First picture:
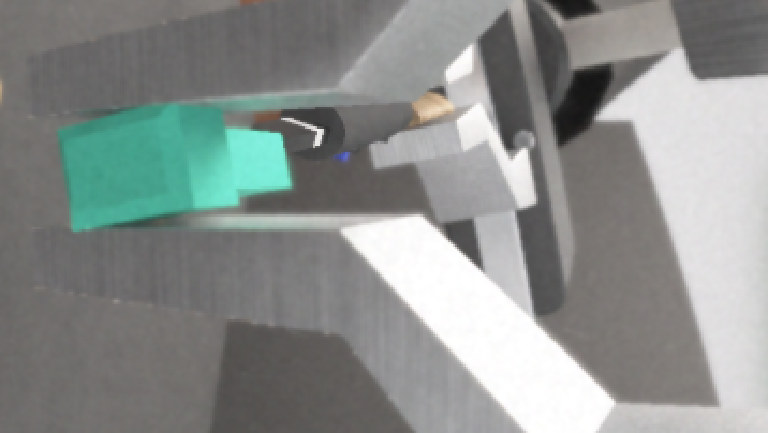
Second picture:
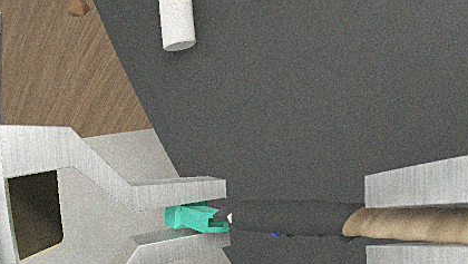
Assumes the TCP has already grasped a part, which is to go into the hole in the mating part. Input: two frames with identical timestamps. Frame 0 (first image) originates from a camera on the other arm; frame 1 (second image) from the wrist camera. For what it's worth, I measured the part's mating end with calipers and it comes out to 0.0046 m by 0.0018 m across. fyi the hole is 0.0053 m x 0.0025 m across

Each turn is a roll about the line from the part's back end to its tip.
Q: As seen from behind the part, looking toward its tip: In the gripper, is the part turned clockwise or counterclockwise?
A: counterclockwise
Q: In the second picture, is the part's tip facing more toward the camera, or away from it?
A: away
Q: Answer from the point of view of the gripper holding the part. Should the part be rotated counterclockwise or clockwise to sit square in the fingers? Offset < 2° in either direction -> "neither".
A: clockwise
